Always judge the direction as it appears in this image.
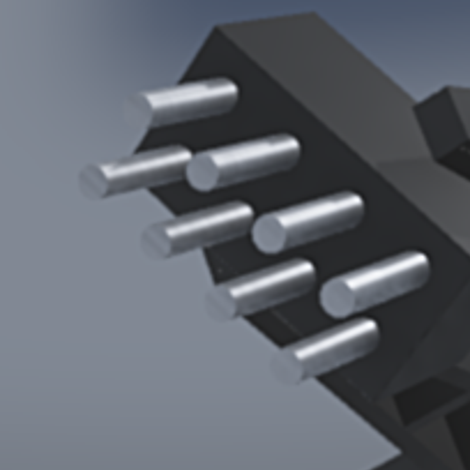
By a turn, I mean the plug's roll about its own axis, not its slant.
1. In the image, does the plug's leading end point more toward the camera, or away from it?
Toward

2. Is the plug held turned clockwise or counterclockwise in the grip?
Counterclockwise
